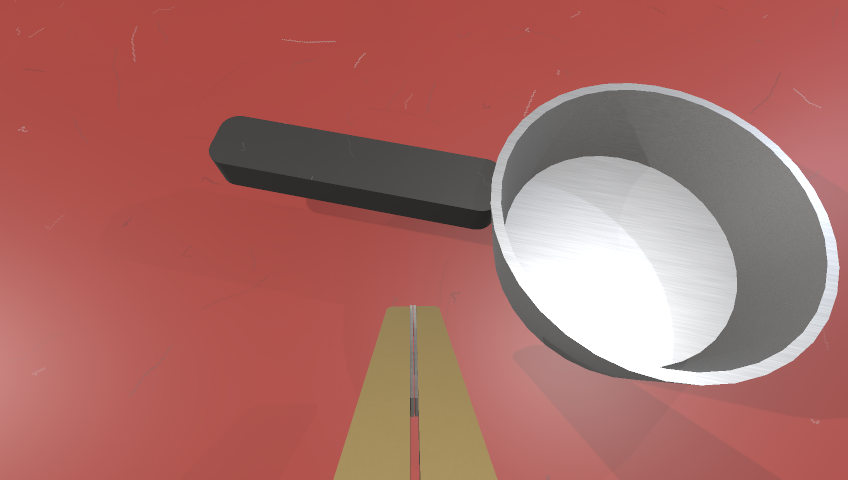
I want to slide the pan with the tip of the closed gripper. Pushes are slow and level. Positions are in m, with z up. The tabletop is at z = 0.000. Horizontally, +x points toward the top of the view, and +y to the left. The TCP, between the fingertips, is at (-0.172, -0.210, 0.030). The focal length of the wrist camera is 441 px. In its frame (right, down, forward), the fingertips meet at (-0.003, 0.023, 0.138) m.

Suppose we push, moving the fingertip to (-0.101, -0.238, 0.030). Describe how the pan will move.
It slides, and turns clockwise by about 30° (seen from above).

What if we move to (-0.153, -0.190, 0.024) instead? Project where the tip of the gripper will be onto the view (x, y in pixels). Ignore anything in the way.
(354, 263)
